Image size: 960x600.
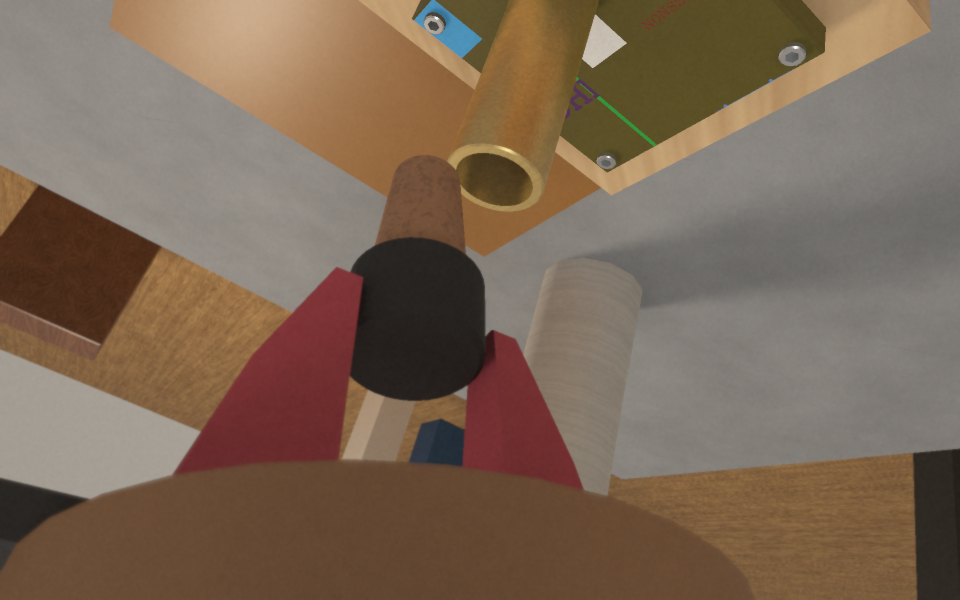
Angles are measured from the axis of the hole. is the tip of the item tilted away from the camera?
yes
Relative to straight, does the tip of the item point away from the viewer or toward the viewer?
away
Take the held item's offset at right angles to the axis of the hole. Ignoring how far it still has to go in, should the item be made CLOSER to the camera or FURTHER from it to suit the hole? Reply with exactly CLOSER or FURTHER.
FURTHER
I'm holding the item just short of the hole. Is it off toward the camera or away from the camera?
It's off toward the camera.
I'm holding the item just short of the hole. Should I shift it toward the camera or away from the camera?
I should shift it away from the camera.
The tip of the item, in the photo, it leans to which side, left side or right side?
left
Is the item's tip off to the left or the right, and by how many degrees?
The left, 11°
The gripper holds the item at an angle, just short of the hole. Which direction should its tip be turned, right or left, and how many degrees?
Right, 11 degrees
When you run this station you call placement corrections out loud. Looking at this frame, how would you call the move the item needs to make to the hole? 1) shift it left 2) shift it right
2
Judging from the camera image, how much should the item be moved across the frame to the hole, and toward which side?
13 mm toward the right
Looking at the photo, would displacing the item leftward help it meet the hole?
No
